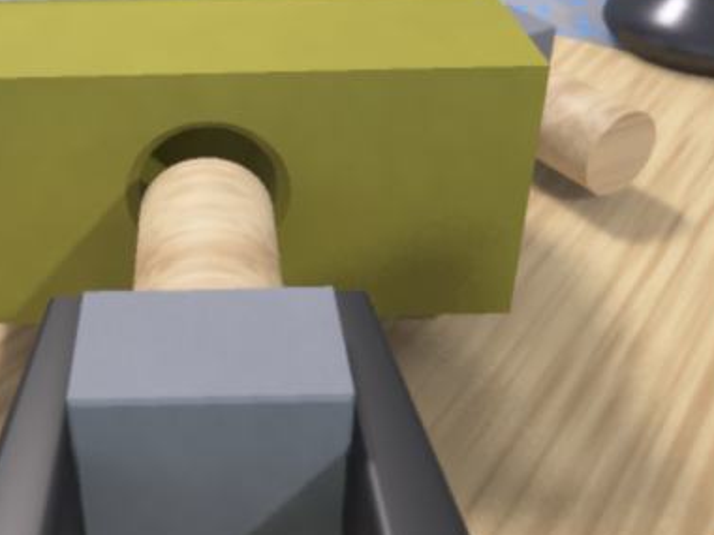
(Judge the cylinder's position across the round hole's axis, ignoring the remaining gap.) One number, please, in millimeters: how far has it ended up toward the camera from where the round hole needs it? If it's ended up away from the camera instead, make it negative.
+1 mm

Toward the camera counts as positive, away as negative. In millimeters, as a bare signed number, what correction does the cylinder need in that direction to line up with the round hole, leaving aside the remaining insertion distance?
-1
